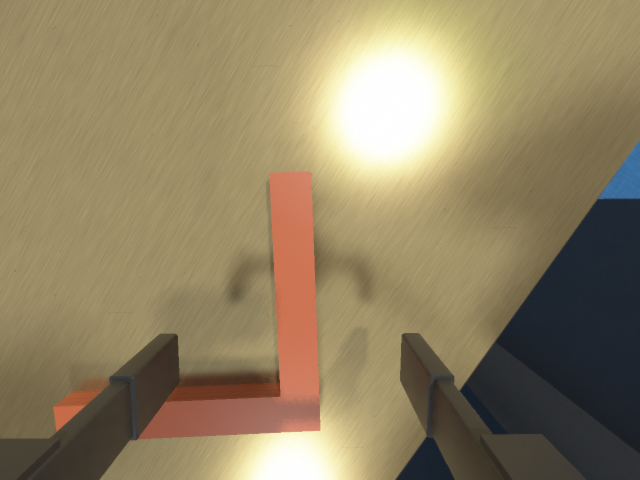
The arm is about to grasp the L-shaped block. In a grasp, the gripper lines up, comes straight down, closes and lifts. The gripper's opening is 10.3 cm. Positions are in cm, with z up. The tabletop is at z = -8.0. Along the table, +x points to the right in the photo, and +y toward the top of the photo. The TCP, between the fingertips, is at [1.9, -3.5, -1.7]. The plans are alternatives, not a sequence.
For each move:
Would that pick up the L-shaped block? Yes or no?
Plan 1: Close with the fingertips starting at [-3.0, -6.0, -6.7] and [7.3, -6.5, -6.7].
Yes
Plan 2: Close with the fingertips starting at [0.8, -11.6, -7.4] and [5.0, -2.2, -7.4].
No
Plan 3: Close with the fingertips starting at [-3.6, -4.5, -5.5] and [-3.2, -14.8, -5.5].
No
